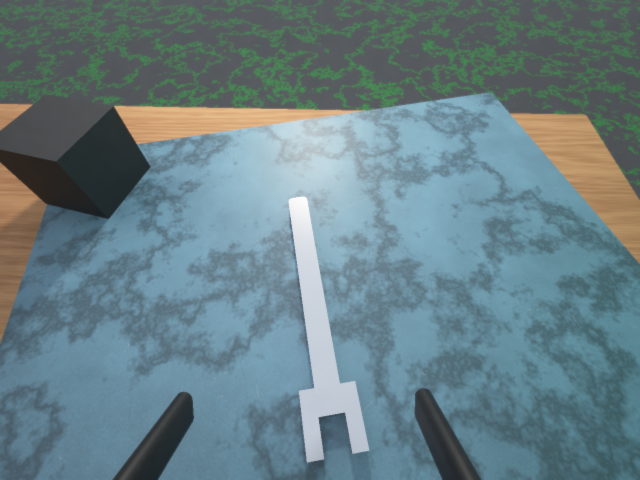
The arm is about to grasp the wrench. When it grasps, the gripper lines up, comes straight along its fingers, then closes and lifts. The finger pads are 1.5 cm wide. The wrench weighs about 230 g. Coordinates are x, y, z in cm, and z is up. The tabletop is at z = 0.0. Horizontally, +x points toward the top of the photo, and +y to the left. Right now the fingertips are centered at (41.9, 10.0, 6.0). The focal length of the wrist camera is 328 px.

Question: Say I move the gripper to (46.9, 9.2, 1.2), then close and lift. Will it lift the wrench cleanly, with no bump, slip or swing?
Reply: No

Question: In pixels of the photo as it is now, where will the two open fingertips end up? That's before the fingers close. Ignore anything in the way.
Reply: (249, 328) and (397, 325)

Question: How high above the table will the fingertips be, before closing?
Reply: 1.2 cm
